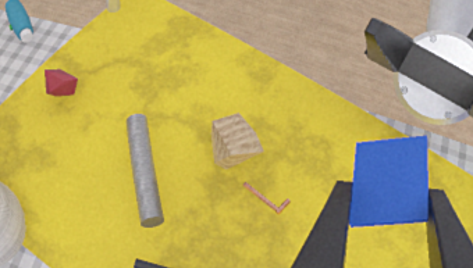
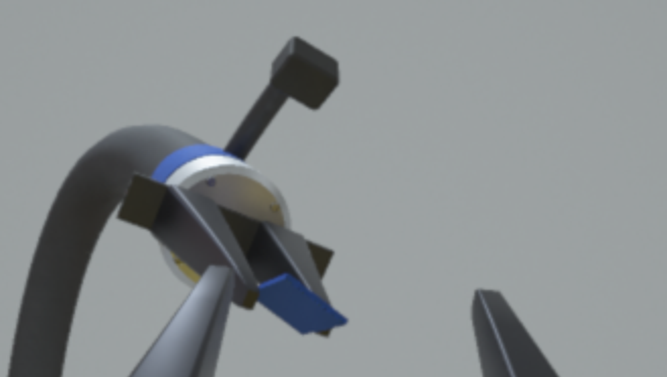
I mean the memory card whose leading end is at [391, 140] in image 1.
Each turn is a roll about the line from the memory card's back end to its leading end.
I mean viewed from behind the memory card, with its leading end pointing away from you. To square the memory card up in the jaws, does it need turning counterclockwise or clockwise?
clockwise
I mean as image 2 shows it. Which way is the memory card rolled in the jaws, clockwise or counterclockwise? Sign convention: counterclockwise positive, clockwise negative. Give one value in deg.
-17
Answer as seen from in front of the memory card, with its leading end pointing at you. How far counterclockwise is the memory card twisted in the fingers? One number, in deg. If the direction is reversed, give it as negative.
-17
